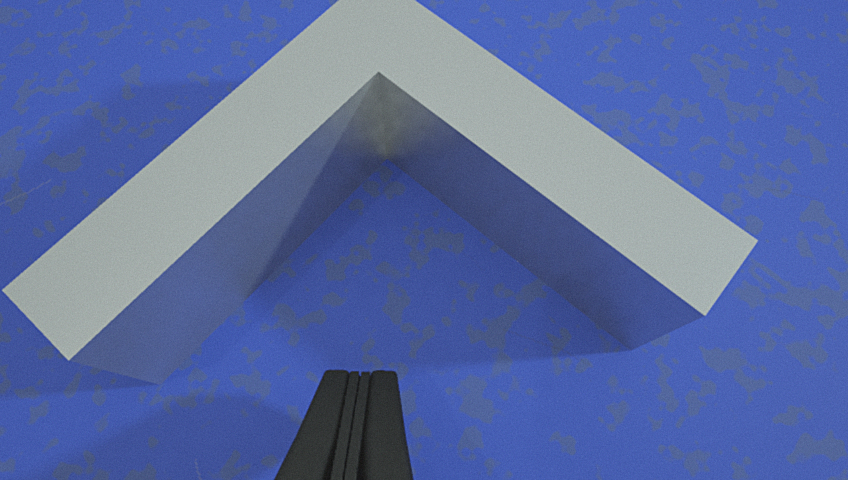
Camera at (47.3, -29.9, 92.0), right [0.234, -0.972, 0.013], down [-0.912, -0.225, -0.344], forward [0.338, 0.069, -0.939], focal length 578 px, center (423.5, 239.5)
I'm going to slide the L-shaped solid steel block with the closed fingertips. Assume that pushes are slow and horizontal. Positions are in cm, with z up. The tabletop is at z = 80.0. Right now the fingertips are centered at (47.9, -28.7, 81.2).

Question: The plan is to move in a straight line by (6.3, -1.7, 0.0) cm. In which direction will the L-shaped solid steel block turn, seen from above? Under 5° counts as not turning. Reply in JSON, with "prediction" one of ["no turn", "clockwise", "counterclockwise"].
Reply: {"prediction": "counterclockwise"}

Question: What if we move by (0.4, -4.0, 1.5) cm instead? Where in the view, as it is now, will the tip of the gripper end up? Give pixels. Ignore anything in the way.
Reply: (611, 423)

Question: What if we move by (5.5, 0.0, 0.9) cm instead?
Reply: (431, 117)

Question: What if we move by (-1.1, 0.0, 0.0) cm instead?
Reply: (344, 461)

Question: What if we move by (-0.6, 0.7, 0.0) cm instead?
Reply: (316, 420)

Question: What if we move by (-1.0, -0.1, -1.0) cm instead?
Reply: (359, 454)
